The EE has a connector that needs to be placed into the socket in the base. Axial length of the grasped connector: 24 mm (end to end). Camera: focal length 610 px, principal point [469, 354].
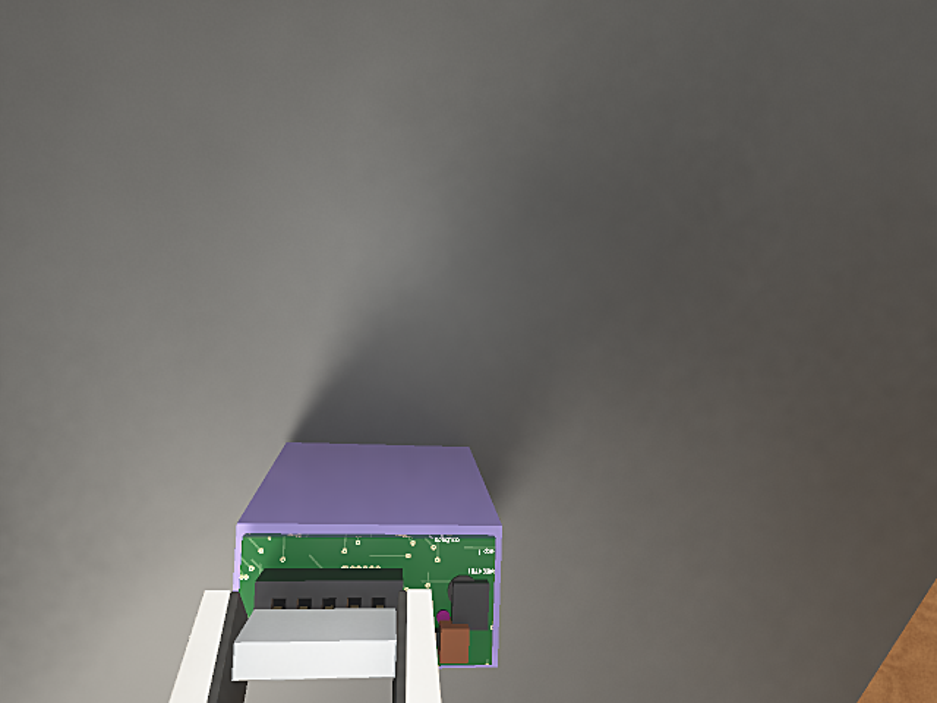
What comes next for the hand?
It's lined up and straight, so push it straight in.
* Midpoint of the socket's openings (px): [329, 605]
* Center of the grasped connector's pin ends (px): [329, 609]
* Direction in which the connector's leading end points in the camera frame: [-0.13, 0.06, 0.99]
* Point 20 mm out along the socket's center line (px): [318, 645]
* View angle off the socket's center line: 19°
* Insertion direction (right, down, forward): [-0.13, 0.06, 0.99]
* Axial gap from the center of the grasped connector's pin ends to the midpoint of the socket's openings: 2 mm
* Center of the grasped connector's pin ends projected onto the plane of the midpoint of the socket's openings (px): [330, 605]
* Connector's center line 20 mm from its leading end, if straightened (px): [318, 651]
